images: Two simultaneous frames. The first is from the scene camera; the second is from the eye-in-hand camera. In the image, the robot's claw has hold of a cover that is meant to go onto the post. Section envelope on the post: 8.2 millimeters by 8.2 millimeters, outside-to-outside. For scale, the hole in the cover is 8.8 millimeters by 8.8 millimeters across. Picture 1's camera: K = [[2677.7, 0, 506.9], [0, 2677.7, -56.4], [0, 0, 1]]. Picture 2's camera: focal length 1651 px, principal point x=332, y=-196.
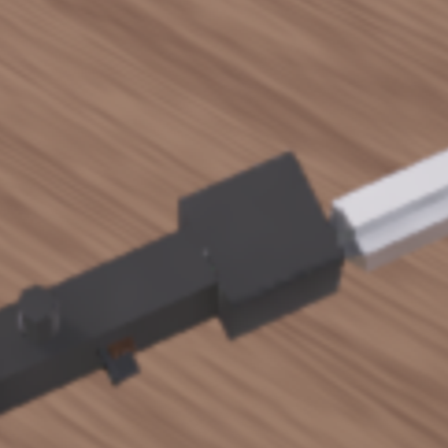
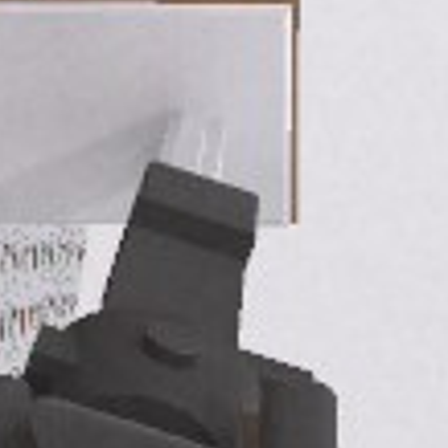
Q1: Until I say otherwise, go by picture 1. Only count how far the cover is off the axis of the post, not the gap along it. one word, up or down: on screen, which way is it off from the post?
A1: up
